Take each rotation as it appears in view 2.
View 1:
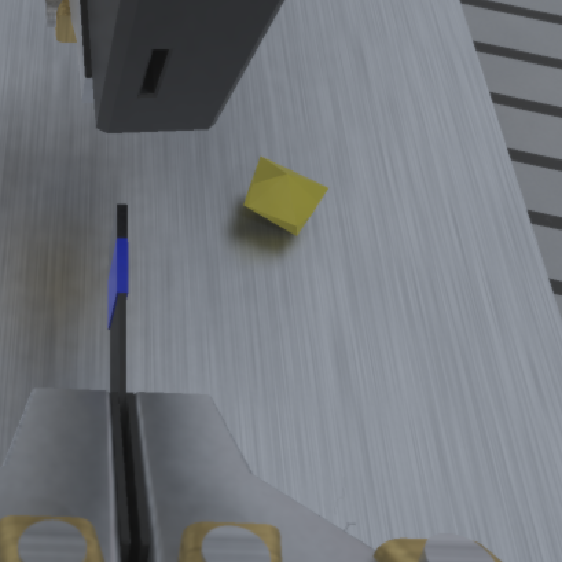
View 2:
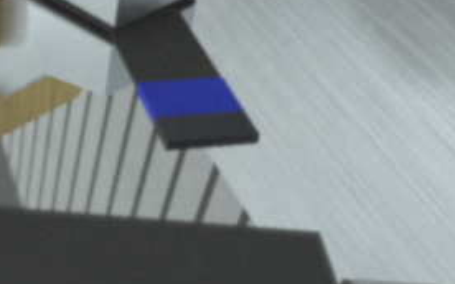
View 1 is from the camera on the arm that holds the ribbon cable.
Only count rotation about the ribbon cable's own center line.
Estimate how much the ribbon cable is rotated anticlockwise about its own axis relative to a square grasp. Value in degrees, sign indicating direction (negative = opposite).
0.6
